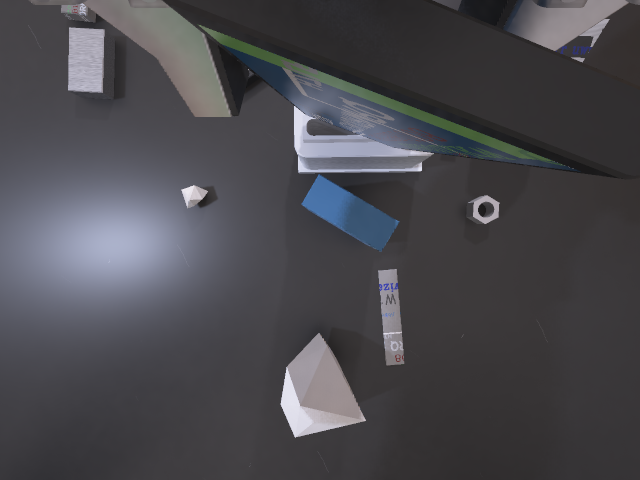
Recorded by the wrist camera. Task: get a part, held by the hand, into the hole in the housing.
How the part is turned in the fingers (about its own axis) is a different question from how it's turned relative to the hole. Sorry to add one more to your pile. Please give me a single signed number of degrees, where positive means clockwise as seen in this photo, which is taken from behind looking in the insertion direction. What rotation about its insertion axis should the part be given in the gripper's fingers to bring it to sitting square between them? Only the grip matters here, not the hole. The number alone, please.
-19
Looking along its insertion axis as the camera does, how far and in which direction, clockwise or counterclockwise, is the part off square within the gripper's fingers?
It's 19° clockwise off square in the fingers.
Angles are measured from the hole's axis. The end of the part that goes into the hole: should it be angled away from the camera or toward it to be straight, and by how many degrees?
Toward the camera, 18°
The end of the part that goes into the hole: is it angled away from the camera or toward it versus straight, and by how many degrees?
Away from the camera, 18°
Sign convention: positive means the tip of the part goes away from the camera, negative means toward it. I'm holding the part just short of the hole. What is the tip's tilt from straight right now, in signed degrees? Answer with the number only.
18
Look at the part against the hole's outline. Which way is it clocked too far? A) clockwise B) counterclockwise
A
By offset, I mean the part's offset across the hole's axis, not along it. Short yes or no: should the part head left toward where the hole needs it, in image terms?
No
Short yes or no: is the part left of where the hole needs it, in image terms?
Yes
